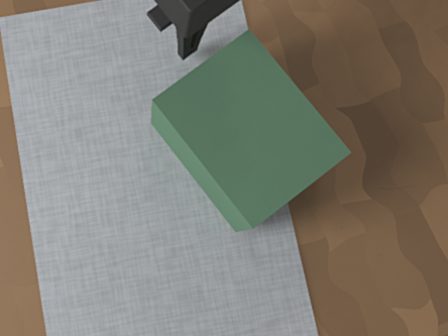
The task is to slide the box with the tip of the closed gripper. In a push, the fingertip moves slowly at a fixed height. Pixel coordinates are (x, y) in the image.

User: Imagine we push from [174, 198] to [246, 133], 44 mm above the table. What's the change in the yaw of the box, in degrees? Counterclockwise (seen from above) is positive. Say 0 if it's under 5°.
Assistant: 0
